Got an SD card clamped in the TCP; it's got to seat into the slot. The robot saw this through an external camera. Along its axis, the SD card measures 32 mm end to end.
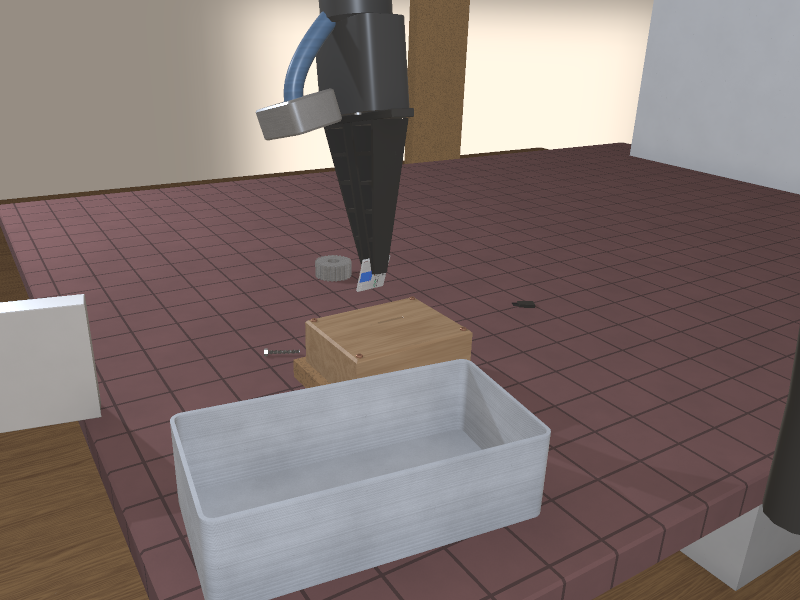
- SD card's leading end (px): (369, 288)
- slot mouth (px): (390, 319)
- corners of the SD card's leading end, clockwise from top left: (356, 290), (381, 284), (383, 286), (357, 292)
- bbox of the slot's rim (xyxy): [376, 316, 403, 323]
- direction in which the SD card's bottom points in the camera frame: [-0.20, 0.73, 0.65]
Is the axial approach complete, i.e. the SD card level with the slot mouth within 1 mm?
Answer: no
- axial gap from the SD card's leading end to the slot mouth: 32 mm
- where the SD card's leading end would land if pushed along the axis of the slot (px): (369, 323)
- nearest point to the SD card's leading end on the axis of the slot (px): (391, 284)
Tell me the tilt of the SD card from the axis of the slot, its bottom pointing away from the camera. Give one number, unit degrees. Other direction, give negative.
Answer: 19
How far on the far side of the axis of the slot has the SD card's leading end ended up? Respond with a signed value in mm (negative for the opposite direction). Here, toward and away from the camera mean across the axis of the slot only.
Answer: -9
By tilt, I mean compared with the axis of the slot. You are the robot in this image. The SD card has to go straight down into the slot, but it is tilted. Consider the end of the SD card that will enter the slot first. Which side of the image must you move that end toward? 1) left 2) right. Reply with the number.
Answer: 2
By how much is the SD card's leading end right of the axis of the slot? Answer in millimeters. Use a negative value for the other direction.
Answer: -18
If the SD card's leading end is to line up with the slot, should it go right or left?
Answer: right
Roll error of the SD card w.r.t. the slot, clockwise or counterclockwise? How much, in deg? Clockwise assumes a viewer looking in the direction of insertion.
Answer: 0°
